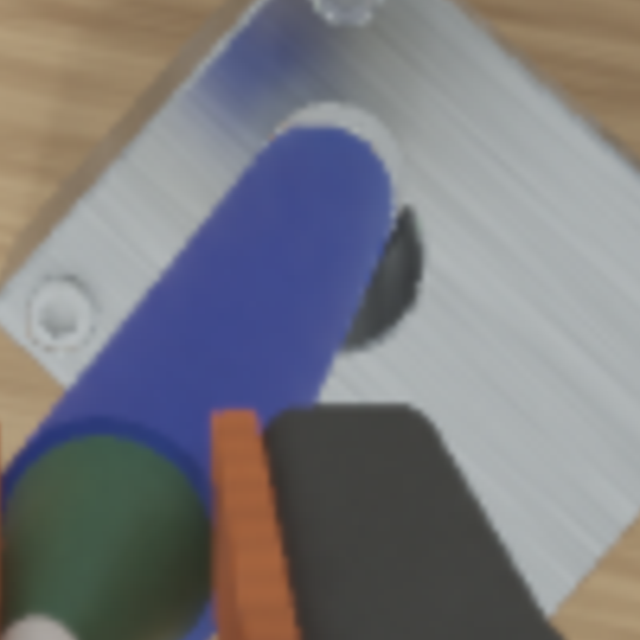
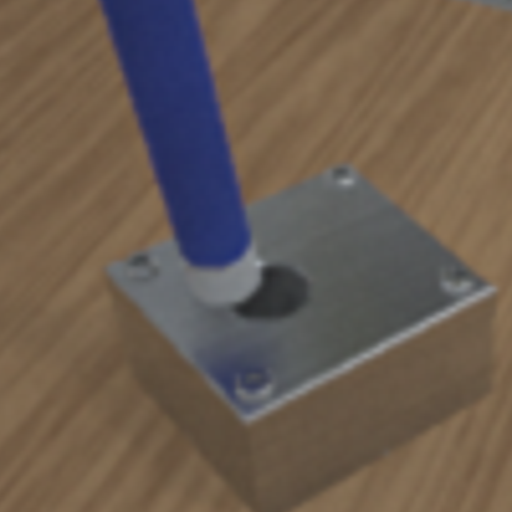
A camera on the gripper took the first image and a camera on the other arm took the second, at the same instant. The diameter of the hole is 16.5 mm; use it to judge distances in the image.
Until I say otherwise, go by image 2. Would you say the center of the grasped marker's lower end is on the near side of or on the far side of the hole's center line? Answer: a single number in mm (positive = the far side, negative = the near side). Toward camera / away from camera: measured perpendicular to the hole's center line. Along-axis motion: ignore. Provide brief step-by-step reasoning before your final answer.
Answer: Image 2: leading end at x=226, y=280, hole at x=267, y=289
Image 1: leading end at x=335, y=174, hole at x=335, y=259
Let g be the gap along the axis, d the offset away from image 2's camera, and s the offset to the right in image 2
s ≈ -7.4 mm
In image 2 it looks 2.7 mm out along the axis: 0.74 g + 0.68 d + 0.01 s = 2.7
In image 1 it looks 1.1 mm across the axis (right is positive): 0.97 d + 0.25 s = 1.1
Solving: g = 1.0 mm, d = 3.0 mm
Final answer: +3.0
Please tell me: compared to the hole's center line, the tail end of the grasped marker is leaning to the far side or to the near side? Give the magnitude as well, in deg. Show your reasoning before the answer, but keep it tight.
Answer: If it were straight, the grasped marker would be seen about 48° from end-on
It's seen about 40° from end-on
Its tail end leans 48 - 40 = 8° to the near side, so its leading end points to the far side
Final answer: Near side, 8 degrees
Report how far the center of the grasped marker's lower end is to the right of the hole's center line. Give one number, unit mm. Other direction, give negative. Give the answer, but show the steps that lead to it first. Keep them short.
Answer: Leading end at x=226, y=280, hole at x=267, y=289
Gap along the axis ≈ 1.0 mm
Pushed straight in, it lands at x=226, y=284
Its miss has a component of 39.2 px left
Scale that way ≈ 5.27 px/mm
Offset = 39.2 / 5.27 = 7.4 mm
Final answer: -7.4
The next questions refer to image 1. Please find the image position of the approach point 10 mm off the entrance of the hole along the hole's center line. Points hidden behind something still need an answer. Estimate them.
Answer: x=339, y=286
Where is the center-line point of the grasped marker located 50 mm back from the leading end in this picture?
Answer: x=251, y=312
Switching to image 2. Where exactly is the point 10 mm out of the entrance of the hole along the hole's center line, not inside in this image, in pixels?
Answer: x=261, y=251
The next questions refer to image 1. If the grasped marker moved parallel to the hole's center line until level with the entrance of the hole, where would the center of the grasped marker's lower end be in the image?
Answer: x=335, y=172
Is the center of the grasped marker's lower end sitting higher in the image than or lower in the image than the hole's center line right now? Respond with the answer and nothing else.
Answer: Higher
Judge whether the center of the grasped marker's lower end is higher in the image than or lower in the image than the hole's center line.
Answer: Higher
